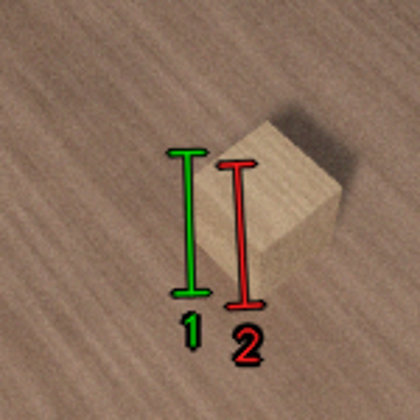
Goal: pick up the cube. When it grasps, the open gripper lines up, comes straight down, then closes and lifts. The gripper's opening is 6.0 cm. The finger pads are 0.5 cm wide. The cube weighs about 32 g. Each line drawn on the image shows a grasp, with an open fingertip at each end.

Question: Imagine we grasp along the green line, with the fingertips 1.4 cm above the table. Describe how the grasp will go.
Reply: It slips out as the fingers close.
